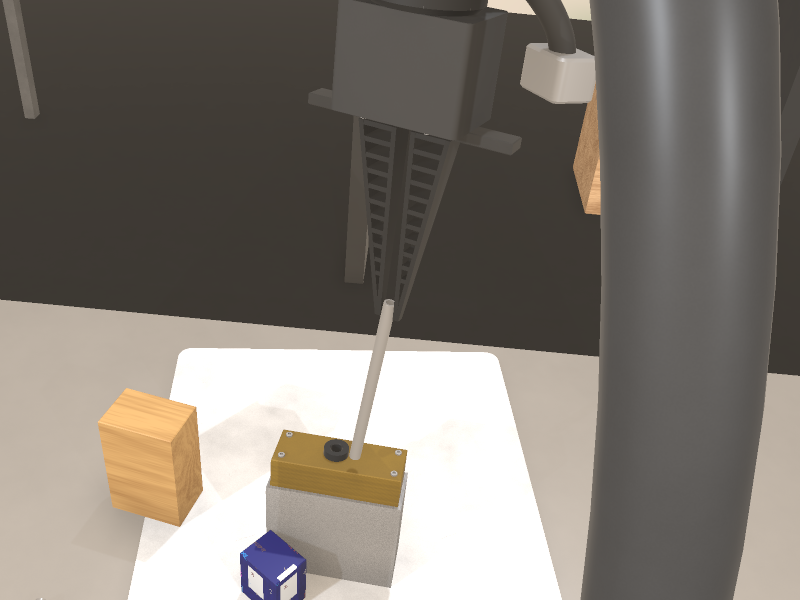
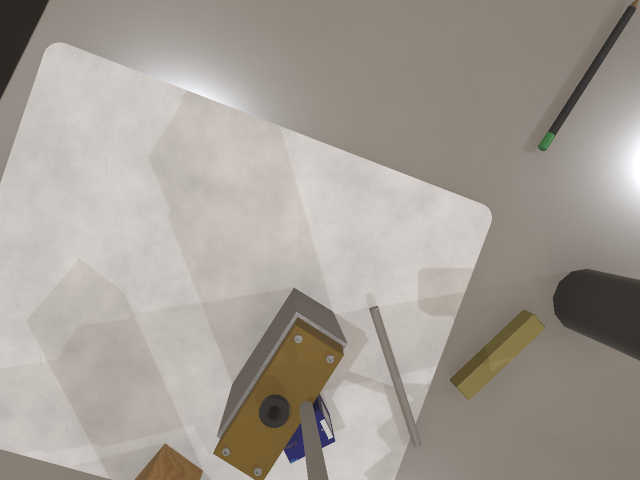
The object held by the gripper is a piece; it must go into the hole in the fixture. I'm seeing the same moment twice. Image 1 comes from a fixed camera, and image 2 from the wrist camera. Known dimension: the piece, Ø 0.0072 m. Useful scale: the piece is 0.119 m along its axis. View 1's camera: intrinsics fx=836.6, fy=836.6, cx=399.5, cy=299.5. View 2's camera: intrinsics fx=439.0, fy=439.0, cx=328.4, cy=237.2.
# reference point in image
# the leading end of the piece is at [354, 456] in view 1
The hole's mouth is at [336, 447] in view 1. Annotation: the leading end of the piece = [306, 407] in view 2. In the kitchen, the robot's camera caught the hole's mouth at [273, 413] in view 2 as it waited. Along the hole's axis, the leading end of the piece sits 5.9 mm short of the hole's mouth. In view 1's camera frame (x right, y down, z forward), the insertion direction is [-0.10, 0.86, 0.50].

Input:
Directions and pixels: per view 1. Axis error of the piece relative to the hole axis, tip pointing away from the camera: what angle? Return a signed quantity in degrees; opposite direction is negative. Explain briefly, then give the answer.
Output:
If it were straight, the piece would be seen about 49° from end-on
It's seen about 46° from end-on
Its back end leans 49 - 46 = 3° nearer to the camera, so its tip points further from the camera
Answer: +3
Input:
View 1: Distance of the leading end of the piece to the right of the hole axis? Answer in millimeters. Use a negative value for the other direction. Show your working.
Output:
Tip at [354, 456], hole at [336, 447]
Gap along the axis ≈ 5.9 mm
Pushed straight in, it lands at [354, 463]
Its miss has a component of 18.8 px to the right
Scale that way ≈ 1.56 px/mm
Offset = 18.8 / 1.56 = 12.1 mm
Answer: +12.1
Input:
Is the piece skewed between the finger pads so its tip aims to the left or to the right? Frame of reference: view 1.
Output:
Left
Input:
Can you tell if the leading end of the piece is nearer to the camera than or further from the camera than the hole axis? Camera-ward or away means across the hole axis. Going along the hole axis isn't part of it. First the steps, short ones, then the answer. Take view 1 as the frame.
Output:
View 1: tip at [354, 456], hole at [336, 447]
View 2: tip at [306, 407], hole at [273, 413]
Let g be the gap along the axis, d the offset away from view 1's camera, and s the offset to the right in view 1
s ≈ 12.1 mm
In view 1 it looks -4.6 mm out along the axis: 0.76 g + 0.65 d - 0.01 s = -4.6
In view 2 it looks 15.7 mm across the axis (right is positive): -0.98 d + 0.17 s = 15.7
Solving: g = 6.0 mm, d = -13.9 mm
Answer: Nearer
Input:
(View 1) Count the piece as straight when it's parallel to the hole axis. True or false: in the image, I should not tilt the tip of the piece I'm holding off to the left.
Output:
True
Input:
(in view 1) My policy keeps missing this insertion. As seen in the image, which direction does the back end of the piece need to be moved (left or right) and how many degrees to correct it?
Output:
Left, 6 degrees
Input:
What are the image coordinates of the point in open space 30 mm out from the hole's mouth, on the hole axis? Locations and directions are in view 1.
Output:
[339, 410]
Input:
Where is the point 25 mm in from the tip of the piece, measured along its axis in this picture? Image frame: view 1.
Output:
[361, 427]
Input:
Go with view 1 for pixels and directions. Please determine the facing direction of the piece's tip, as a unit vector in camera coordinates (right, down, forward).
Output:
[-0.19, 0.82, 0.55]
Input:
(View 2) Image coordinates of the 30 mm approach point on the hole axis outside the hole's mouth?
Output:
[266, 439]
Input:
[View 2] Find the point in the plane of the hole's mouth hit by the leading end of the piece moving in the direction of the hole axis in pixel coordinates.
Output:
[306, 403]
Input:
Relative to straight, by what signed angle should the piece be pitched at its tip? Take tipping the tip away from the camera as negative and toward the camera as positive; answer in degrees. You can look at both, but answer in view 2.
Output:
+5°
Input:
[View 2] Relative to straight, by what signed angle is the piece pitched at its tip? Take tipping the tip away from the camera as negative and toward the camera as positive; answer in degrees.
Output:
-5°
